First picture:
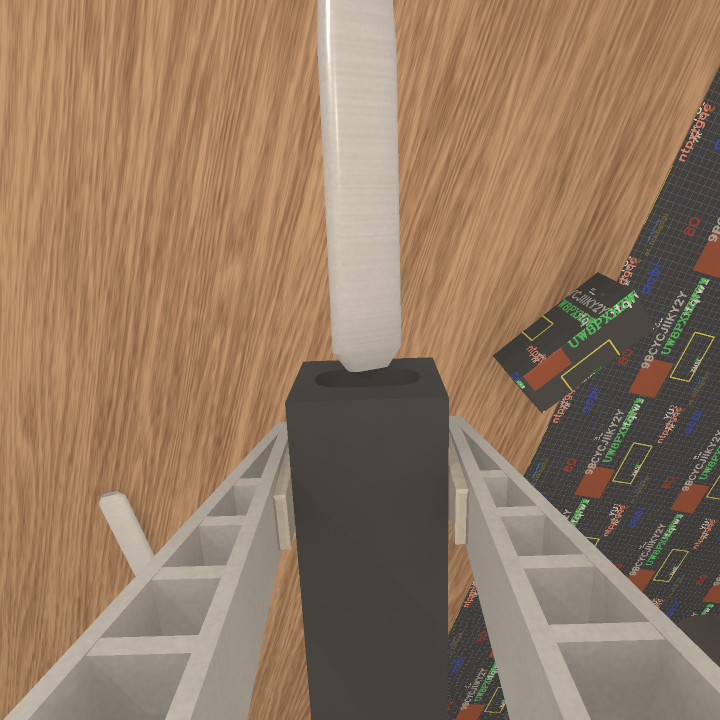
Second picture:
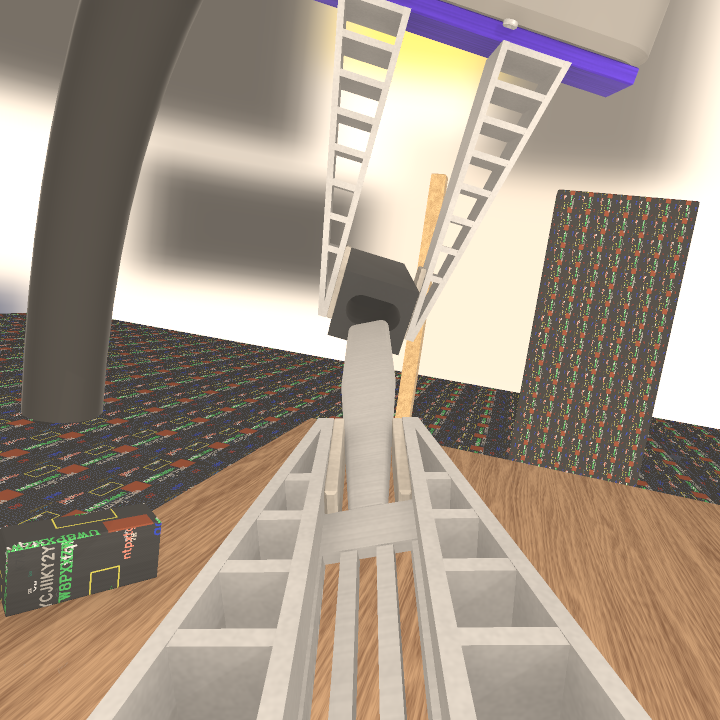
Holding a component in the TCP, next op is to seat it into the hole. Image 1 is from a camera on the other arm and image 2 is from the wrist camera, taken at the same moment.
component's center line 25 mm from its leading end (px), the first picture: (364, 240)
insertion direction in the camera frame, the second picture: [0.00, -0.30, 0.95]
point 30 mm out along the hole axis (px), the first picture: (361, 215)
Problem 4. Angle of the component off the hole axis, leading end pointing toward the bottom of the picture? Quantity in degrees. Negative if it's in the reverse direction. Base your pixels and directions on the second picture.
-1.1
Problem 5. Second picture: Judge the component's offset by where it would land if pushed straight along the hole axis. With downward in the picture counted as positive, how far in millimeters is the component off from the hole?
+4.9 mm
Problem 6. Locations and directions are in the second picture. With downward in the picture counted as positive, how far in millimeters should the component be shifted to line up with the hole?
-4.9 mm
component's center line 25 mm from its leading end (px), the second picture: (368, 347)
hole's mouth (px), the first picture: (367, 377)
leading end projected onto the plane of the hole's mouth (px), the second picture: (368, 326)
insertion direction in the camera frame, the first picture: [0.04, 0.96, 0.27]
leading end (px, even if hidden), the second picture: (368, 326)
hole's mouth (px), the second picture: (373, 313)
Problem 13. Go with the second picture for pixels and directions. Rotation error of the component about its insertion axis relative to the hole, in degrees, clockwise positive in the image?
-28.5
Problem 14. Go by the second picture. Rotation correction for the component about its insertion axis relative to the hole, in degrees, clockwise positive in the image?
+28.5
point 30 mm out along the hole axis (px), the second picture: (374, 335)
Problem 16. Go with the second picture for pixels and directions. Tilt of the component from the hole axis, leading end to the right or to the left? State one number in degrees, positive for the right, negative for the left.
+0.6
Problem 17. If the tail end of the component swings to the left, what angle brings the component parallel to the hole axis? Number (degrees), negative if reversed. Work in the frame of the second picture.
-0.6
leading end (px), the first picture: (368, 367)
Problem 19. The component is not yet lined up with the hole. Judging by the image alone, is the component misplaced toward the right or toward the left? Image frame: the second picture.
Toward the left
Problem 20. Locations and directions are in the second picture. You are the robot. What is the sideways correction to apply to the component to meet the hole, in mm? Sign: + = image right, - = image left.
+1.7 mm
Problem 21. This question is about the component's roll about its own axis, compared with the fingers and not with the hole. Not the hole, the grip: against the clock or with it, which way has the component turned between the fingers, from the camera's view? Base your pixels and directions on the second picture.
against
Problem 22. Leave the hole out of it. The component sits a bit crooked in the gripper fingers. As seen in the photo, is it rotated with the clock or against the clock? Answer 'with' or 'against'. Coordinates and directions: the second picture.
against
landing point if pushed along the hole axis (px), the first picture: (368, 369)
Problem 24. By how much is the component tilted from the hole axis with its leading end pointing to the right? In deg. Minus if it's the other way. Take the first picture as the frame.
-0.3
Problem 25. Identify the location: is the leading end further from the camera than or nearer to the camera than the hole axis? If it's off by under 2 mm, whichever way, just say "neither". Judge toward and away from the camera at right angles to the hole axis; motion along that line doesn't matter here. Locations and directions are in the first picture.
further
